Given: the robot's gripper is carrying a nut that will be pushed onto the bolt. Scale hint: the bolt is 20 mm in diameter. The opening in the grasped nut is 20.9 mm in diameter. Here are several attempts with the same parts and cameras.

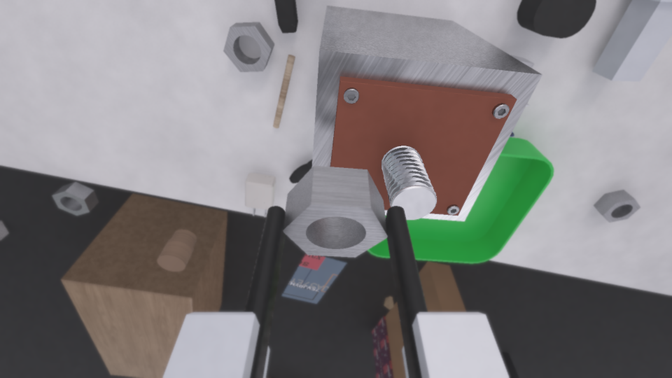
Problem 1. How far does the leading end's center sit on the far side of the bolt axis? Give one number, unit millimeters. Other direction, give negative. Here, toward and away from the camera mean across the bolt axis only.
-16

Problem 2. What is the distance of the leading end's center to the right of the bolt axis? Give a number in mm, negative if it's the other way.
-30

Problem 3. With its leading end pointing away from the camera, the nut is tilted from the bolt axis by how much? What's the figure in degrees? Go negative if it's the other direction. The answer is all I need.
-10
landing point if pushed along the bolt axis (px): (336, 186)
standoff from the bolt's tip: 6 mm

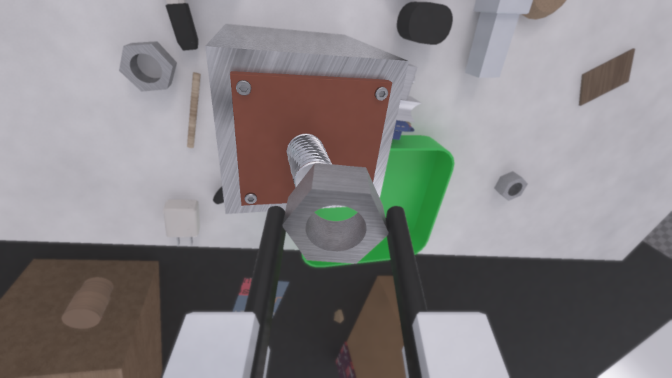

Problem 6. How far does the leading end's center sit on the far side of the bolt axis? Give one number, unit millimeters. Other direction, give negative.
-1

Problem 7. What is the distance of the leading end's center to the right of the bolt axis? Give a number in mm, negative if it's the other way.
5
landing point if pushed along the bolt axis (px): (325, 175)
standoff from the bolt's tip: 20 mm
